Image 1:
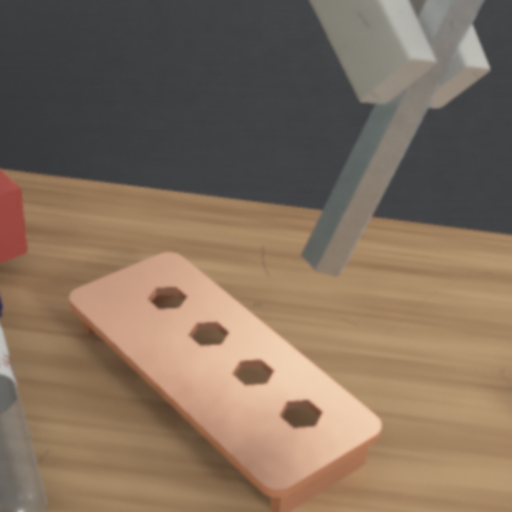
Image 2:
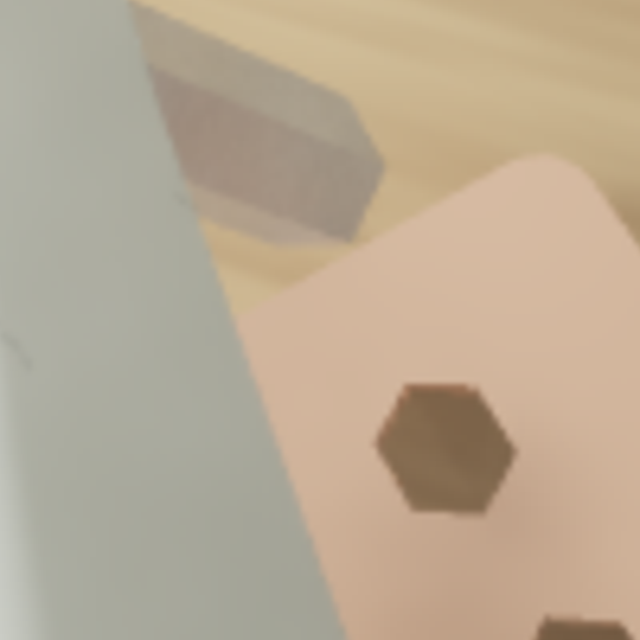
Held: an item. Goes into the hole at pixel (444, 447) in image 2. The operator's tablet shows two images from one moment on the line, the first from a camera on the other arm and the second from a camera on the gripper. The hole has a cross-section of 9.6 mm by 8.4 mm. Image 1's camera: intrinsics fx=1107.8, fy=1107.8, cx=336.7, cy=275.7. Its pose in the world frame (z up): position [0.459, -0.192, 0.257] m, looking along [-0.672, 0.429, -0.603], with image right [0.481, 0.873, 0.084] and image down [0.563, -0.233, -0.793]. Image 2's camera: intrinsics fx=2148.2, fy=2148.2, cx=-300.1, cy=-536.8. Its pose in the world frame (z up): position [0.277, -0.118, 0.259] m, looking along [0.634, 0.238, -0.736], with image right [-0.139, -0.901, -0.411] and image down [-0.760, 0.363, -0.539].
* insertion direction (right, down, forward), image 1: [-0.08, 0.79, 0.60]
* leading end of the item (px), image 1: [321, 264]
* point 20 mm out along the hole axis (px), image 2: [394, 383]
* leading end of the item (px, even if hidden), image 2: [318, 173]

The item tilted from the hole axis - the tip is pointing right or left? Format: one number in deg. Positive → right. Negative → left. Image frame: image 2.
21
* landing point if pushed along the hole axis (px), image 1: [305, 433]
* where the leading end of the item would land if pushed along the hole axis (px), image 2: [442, 357]

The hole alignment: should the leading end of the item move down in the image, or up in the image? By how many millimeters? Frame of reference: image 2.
down, 5.9 mm

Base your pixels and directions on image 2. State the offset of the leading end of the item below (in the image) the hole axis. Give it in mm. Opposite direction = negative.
-5.9
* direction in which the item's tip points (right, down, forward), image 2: [0.71, 0.41, 0.57]
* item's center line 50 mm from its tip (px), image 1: [444, 22]
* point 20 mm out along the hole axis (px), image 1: [307, 342]
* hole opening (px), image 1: [301, 413]
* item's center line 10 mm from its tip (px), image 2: [215, 131]

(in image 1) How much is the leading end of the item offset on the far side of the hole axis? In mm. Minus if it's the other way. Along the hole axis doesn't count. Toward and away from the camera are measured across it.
-5.8

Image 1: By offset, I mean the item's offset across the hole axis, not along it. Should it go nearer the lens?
No
